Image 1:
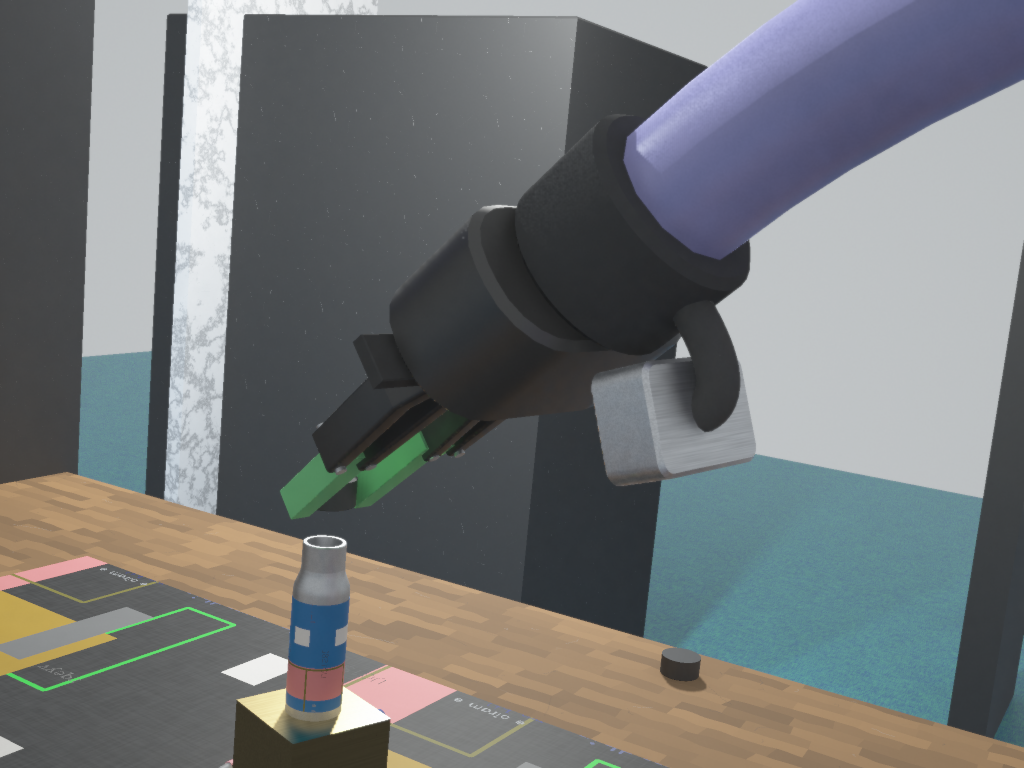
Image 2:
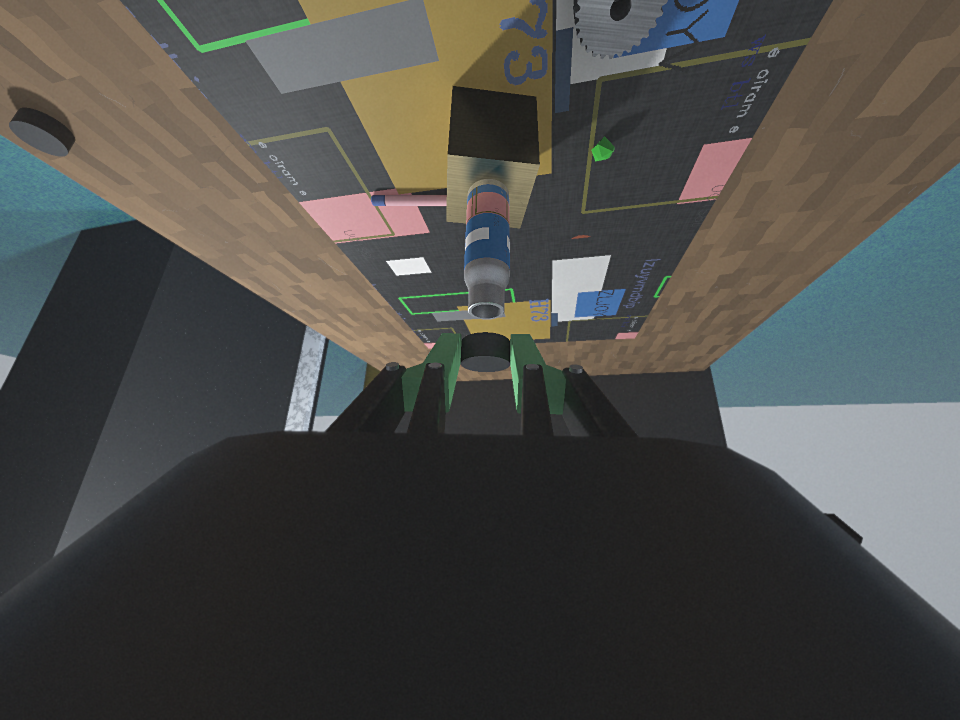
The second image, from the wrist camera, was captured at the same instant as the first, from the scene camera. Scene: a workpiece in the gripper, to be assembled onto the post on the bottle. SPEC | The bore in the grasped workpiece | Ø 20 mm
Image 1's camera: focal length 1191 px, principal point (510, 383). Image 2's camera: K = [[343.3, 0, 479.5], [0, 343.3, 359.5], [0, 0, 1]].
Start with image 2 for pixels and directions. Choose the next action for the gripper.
It's lined up and straight, so push it straight on.
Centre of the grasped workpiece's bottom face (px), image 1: (327, 503)
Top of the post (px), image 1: (325, 541)
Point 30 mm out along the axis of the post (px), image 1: (329, 473)
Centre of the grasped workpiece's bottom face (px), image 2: (485, 341)
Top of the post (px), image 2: (486, 311)
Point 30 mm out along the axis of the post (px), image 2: (485, 366)
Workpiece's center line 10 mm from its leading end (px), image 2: (485, 360)
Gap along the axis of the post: 16.8 mm
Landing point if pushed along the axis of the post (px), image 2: (486, 311)
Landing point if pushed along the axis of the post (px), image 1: (324, 541)
